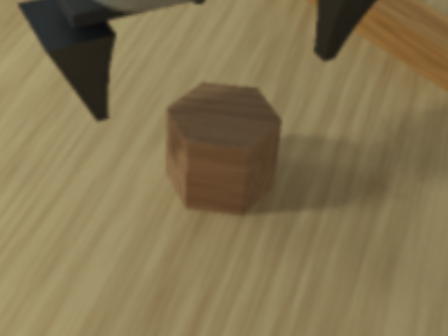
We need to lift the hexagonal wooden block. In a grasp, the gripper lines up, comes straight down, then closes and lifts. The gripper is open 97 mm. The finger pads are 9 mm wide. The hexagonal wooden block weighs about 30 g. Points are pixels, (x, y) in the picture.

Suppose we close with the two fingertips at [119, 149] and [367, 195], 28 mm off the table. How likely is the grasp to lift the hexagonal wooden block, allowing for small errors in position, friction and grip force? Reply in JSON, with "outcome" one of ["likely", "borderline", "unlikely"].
{"outcome": "unlikely"}
